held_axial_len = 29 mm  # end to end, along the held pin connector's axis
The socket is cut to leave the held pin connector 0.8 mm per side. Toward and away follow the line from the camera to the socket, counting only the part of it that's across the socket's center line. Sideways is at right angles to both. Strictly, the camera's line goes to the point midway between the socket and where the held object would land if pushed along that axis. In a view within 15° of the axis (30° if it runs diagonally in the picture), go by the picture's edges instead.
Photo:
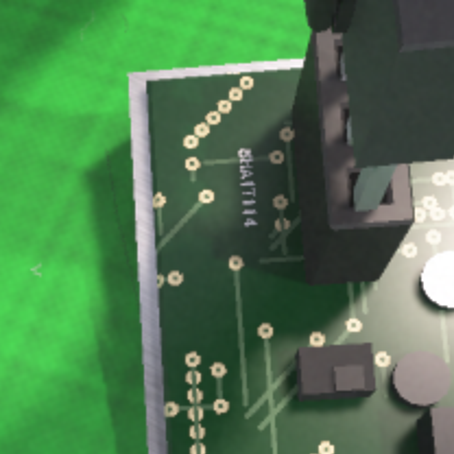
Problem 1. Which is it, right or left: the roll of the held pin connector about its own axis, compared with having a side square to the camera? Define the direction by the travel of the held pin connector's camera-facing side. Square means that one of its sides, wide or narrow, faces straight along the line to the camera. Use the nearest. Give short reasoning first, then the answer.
Across its tip, its midline runs from (347, 135) to (368, 133)
Square to the camera, that would run from (347, 131) to (368, 137)
So it's rolled about 23° right
So: Right
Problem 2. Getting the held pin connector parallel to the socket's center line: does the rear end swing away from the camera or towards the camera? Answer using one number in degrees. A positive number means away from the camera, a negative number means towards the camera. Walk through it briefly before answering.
If it were straight, the held pin connector would be seen about 36° from end-on
It's seen about 35° from end-on
Its rear end leans 36 - 35 = 1° towards the camera, so its tip points away from the camera
So: +1
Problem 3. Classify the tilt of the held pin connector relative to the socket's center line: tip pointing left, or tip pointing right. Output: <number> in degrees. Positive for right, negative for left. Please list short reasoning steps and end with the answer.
Tip at (358, 134)
10 mm back along its center line: (380, 72)
If it were straight, that would be at (382, 72)
The difference has a component of 2.2 px left
At about 9.99 px/mm, that's 2.2 / 9.99 = 0.2 mm
Its rear end leans asin(0.2 / 10) = 1° that way, so its tip points right
So: +1
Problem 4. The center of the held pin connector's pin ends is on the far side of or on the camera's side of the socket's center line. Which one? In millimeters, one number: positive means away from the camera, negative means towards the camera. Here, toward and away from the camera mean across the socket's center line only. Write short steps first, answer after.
Tip at (358, 134), socket at (363, 120)
Gap along the axis ≈ 0.2 mm
Pushed straight in, it lands at (357, 135)
Its miss has a component of 16.3 px towards the camera
Scale that way ≈ 8.2 px/mm
Offset = 16.3 / 8.2 = 2.0 mm
So: -2.0
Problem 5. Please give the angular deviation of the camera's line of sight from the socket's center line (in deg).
37°
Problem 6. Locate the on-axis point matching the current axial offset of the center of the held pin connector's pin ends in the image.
(363, 119)
